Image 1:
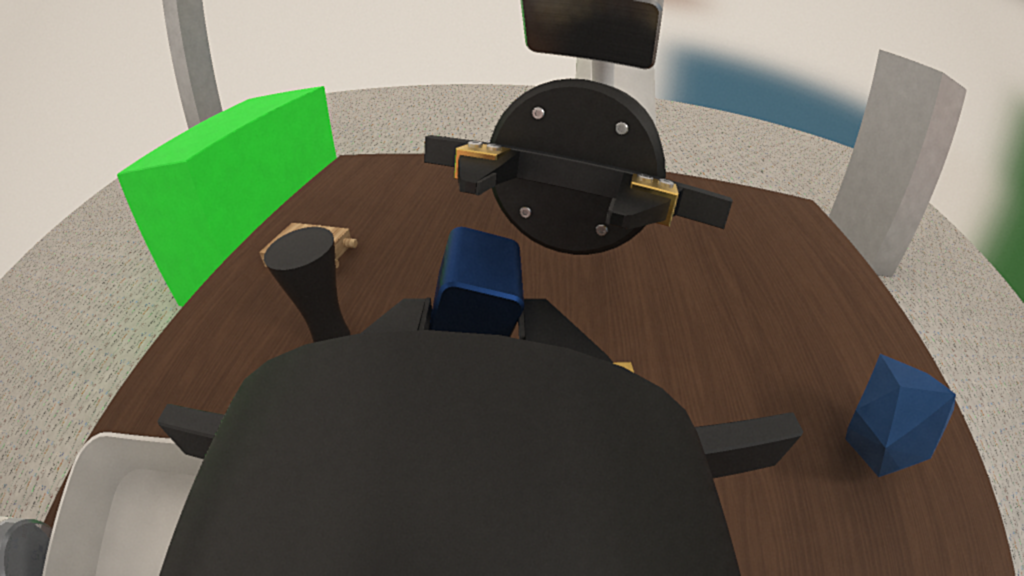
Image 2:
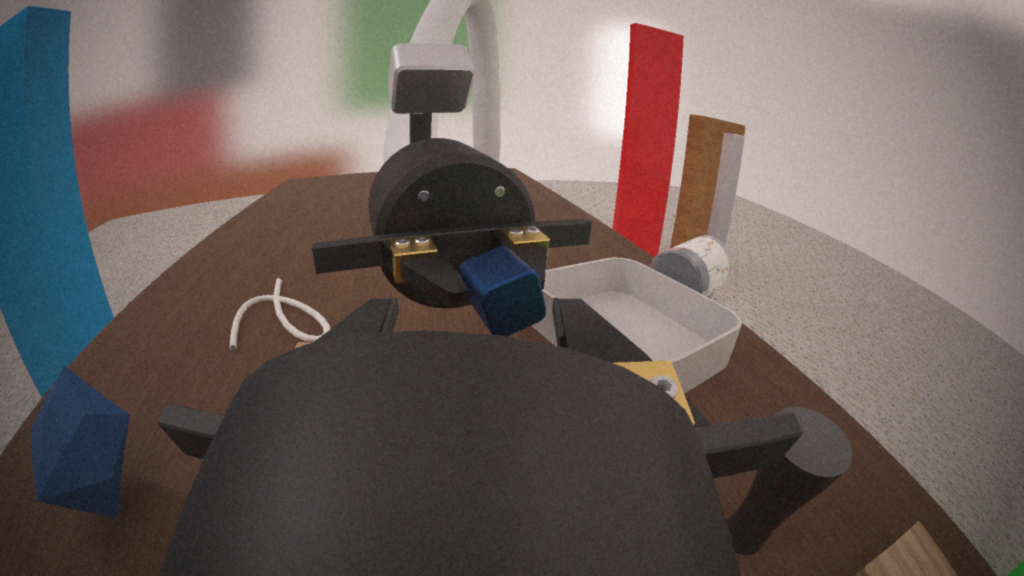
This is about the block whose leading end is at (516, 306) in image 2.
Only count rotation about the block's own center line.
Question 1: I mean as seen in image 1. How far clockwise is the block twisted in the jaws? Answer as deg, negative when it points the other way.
18
